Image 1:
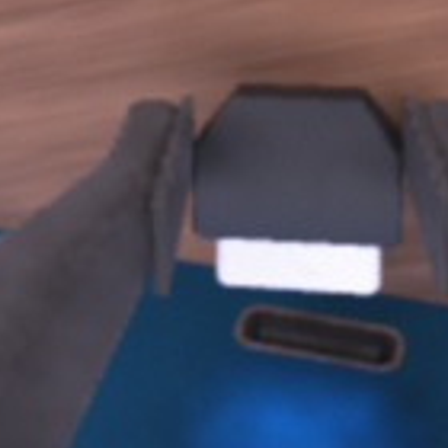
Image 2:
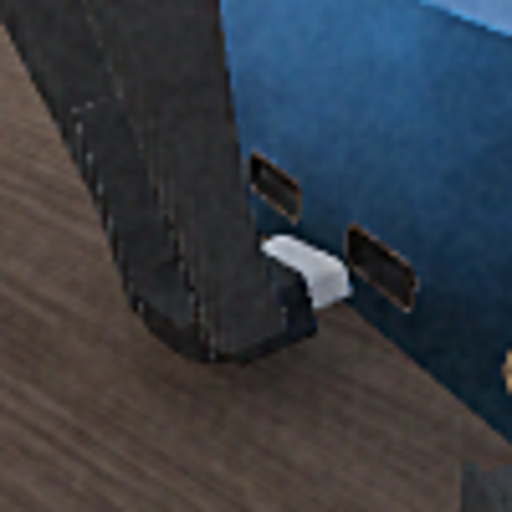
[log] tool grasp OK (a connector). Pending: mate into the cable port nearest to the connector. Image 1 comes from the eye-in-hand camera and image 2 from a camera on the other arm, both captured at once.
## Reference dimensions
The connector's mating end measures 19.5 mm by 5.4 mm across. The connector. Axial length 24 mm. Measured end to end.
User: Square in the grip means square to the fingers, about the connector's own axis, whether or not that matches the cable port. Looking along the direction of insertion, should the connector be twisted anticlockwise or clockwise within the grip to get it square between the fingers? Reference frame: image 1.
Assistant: anticlockwise

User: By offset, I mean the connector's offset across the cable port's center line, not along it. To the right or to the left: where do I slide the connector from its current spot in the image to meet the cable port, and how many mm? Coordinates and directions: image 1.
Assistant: To the right, 2.5 mm

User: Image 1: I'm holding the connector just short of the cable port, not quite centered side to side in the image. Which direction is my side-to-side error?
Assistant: Leftward.

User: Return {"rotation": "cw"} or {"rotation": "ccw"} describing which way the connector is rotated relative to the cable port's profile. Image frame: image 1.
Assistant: {"rotation": "ccw"}

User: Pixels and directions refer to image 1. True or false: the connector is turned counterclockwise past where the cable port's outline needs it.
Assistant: True

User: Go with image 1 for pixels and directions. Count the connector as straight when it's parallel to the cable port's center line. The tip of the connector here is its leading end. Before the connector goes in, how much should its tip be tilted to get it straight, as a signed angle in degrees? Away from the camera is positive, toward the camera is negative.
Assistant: +15°

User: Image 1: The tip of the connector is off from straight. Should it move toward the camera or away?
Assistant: away

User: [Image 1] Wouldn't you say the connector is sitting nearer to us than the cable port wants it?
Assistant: Yes

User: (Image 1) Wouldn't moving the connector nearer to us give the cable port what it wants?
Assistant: No

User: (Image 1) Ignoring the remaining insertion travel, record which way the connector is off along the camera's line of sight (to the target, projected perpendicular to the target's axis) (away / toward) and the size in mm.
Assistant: Toward, 1.8 mm
